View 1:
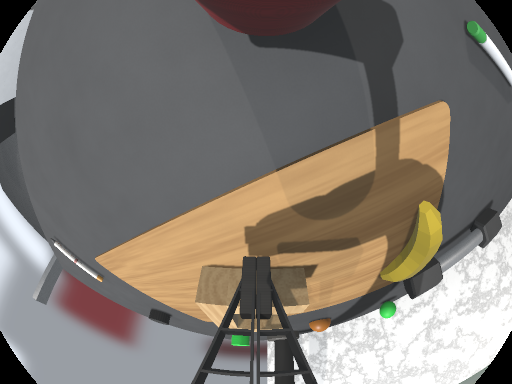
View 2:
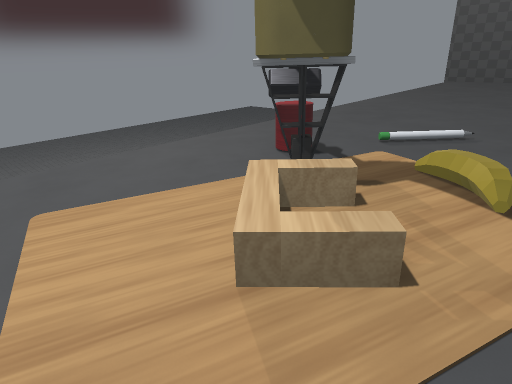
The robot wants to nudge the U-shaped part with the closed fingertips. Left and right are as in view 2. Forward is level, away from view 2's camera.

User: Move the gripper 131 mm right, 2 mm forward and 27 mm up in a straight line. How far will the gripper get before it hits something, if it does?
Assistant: All the way
